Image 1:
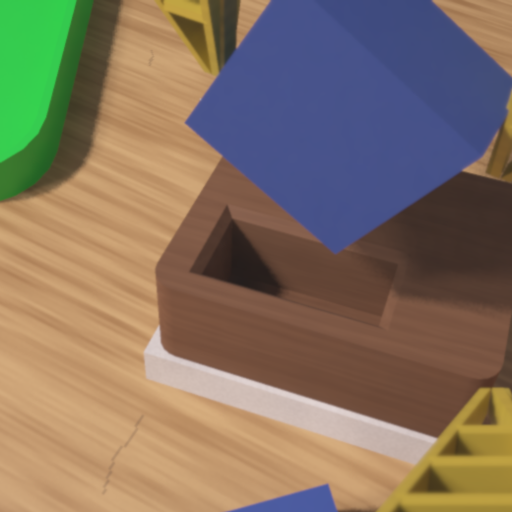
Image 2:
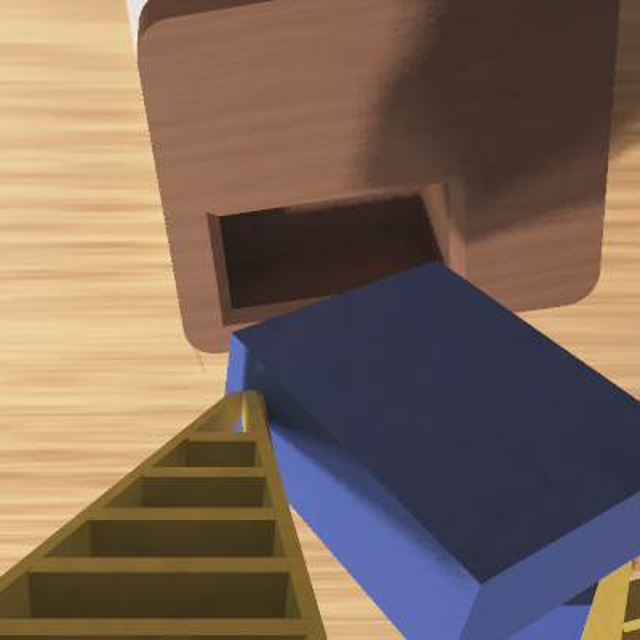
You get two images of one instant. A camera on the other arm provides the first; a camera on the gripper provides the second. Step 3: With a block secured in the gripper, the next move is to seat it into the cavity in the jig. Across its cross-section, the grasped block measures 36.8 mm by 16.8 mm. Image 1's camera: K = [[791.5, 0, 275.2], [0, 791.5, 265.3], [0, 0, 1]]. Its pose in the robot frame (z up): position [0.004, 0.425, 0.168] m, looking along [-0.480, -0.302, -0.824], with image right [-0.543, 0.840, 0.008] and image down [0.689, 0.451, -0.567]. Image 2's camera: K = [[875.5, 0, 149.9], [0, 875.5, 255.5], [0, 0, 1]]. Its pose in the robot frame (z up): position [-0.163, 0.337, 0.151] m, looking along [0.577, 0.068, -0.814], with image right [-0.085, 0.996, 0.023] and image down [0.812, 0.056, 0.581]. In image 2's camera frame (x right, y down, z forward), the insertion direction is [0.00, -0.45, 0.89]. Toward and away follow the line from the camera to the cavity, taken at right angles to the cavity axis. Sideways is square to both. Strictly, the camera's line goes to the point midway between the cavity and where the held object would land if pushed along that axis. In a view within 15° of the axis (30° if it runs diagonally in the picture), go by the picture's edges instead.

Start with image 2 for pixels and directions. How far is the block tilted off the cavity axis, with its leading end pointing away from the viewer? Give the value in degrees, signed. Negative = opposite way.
-20

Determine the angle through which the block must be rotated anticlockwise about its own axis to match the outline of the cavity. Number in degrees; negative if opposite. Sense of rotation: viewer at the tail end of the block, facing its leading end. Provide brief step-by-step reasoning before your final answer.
Across its leading end, its midline runs from x=225, y=380 to x=425, y=304
Matched to the cavity, that would run from x=225, y=396 to x=428, y=289
So it's rolled about 9° clockwise
=> 9

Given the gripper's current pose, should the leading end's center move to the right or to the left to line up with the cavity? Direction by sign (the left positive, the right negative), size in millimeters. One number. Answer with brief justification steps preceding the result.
Leading end at x=331, y=340, cavity at x=338, y=253
Gap along the axis ≈ 26.0 mm
Pushed straight in, it lands at x=304, y=258
Its miss has a component of 34.4 px to the left
Scale that way ≈ 5.96 px/mm
Offset = 34.4 / 5.96 = 5.8 mm
=> -5.8

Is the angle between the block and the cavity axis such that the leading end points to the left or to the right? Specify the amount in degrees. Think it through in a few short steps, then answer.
Leading end at x=331, y=340
30 mm back along its center line: x=492, y=483
If it were straight, that would be at x=380, y=481
The difference has a component of 106.2 px to the right
At about 8.76 px/mm, that's 106.2 / 8.76 = 12.1 mm
Its tail end leans asin(12.1 / 30) = 24° that way, so its leading end points to the left
=> 24° left
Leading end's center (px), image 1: x=283, y=160
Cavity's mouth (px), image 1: x=302, y=262
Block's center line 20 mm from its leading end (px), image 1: x=335, y=110
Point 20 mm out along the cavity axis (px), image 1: x=310, y=192
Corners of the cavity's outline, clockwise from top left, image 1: x=232, y=211, x=400, y=257, x=380, y=320, x=201, y=268
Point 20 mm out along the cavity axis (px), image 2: x=364, y=312
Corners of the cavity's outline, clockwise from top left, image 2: x=219, y=221, x=452, y=186, x=453, y=284, x=233, y=315
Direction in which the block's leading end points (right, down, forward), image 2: [-0.50, -0.51, 0.71]
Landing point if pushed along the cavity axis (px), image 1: x=275, y=255

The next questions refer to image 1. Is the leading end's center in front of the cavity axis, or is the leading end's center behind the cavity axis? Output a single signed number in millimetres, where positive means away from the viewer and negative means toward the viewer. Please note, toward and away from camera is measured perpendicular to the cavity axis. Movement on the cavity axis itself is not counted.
1.3

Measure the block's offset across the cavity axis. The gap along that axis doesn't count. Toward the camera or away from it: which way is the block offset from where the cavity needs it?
Away

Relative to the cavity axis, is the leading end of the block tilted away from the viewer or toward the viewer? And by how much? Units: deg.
20° away

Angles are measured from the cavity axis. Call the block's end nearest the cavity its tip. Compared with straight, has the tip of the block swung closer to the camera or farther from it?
farther
